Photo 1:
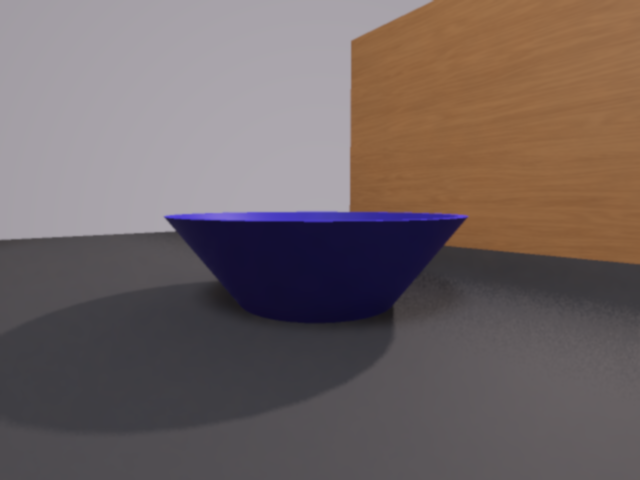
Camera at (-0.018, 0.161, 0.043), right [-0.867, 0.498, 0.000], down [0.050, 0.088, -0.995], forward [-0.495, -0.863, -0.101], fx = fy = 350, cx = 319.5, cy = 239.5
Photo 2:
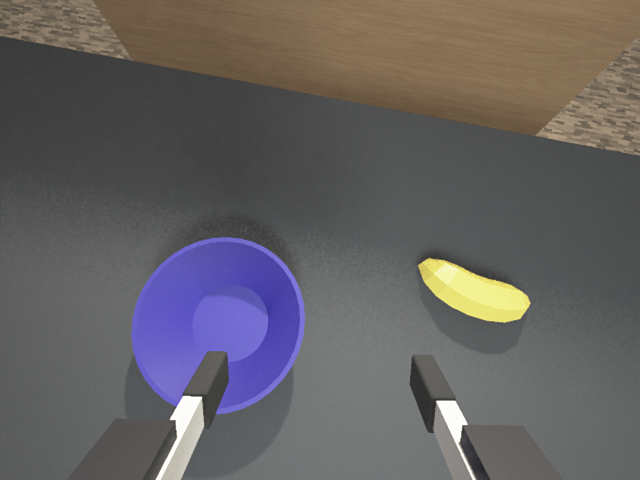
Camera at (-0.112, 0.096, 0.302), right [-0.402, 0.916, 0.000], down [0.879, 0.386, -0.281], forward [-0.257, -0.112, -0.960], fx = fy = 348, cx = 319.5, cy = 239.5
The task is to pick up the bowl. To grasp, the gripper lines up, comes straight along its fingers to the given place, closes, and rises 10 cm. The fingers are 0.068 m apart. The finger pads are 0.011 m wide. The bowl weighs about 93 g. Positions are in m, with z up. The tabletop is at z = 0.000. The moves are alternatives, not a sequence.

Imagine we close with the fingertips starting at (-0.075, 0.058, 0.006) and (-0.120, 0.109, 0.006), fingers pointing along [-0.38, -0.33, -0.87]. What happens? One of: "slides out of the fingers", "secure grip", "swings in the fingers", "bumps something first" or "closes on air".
bumps something first

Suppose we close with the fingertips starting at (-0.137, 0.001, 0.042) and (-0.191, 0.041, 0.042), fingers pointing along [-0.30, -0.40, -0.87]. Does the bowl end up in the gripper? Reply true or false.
false
